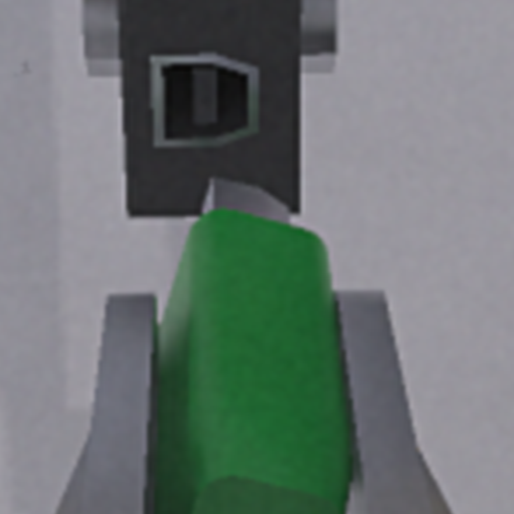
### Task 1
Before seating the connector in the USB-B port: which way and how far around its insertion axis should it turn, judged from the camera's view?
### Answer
counterclockwise 16.8°

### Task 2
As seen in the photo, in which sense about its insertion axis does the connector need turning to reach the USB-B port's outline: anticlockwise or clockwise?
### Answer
anticlockwise

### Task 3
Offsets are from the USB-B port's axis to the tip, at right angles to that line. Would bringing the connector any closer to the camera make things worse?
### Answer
No

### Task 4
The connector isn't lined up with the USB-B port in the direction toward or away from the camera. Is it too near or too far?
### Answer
Too far

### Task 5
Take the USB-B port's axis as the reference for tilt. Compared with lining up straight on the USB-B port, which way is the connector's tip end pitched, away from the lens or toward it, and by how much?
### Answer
Away from the lens, 12.8°

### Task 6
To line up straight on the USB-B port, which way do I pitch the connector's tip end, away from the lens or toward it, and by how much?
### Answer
Toward the lens, 12.8°

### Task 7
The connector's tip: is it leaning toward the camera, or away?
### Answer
away

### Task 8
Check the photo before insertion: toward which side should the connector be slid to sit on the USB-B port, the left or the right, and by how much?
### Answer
The left, 3.0 mm

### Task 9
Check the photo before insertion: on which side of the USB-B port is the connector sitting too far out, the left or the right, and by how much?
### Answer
The right, 3.0 mm

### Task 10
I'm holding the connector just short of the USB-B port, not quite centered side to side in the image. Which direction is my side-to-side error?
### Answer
Rightward.
